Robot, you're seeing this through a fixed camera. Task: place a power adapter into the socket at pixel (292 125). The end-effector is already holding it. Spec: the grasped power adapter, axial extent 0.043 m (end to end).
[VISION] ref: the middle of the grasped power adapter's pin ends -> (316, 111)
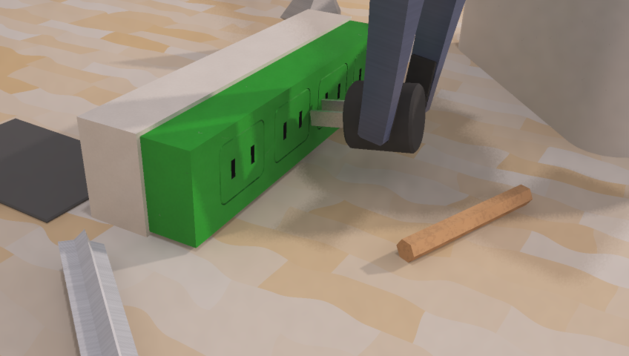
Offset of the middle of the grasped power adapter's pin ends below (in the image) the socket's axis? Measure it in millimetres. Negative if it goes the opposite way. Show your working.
Tip at (316, 111), socket at (292, 125)
Gap along the axis ≈ 3.6 mm
Pushed straight in, it lands at (308, 110)
Its miss has a component of 18.3 px toward the top of the picture
Scale that way ≈ 2.47 px/mm
Offset = 18.3 / 2.47 = 7.4 mm
Answer: -7.4

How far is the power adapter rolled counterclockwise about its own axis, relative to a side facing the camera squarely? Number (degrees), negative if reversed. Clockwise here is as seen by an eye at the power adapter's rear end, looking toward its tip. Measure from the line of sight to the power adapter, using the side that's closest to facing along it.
22

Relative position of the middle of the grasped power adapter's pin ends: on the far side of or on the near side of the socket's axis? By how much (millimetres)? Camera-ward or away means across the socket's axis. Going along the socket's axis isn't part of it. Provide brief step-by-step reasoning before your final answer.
Tip at (316, 111), socket at (292, 125)
Gap along the axis ≈ 3.6 mm
Pushed straight in, it lands at (308, 110)
Its miss has a component of 11.5 px to the far side
Scale that way ≈ 1.05 px/mm
Offset = 11.5 / 1.05 = 11.0 mm
Answer: Far side, 11.0 mm

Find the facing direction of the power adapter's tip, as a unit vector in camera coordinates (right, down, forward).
[-0.93, -0.10, 0.35]

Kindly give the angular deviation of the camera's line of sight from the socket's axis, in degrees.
64 degrees

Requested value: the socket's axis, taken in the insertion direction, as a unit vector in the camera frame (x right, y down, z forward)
[-0.89, -0.25, 0.38]

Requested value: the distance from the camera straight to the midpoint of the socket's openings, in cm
26.1 cm
